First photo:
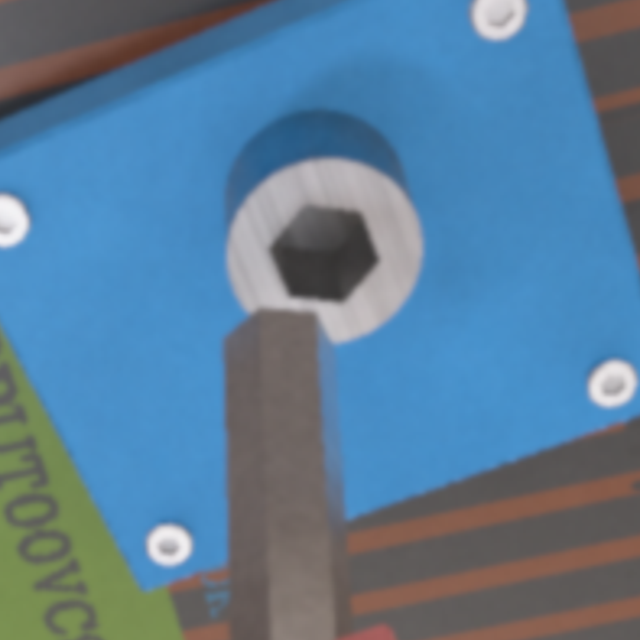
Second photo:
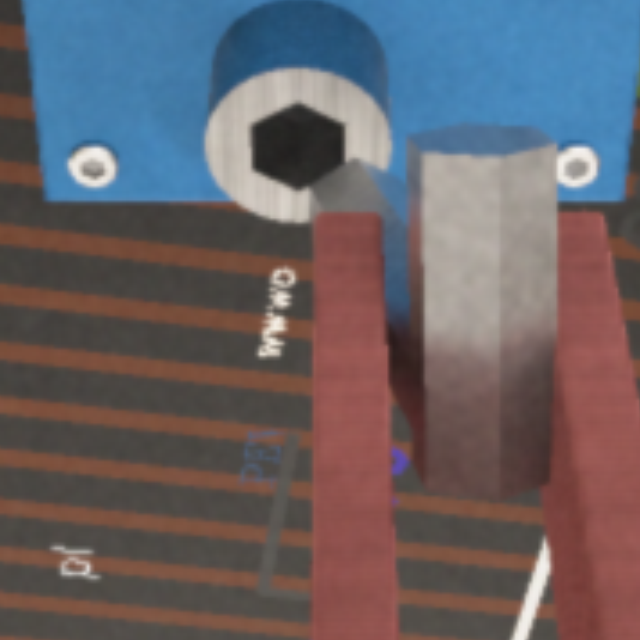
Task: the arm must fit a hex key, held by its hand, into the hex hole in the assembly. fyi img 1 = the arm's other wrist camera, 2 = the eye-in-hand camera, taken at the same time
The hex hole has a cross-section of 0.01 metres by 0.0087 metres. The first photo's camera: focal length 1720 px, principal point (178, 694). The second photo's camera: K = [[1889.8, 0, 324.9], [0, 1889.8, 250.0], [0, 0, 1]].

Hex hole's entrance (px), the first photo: (324, 255)
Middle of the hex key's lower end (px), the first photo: (278, 337)
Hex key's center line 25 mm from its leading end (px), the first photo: (290, 590)
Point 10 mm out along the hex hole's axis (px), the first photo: (332, 304)
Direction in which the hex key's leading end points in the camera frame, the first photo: [-0.01, -0.87, 0.49]
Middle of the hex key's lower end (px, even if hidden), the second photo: (355, 208)
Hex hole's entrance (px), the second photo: (298, 147)
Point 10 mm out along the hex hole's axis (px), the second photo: (297, 212)
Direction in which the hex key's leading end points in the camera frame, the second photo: [-0.15, -0.27, 0.95]
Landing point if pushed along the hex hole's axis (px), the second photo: (354, 140)
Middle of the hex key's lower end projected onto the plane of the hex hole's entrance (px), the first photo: (273, 284)
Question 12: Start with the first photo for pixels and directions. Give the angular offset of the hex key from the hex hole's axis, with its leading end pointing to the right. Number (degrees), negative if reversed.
+3
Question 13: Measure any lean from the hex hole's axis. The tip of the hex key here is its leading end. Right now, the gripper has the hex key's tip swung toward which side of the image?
Right
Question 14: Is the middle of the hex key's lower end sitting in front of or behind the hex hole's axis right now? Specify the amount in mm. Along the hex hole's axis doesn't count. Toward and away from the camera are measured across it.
Behind, 2.0 mm
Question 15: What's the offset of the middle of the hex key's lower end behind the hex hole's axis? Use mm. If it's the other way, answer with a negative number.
+2.0
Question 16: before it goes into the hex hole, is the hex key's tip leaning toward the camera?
yes
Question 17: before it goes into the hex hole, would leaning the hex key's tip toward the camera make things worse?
yes
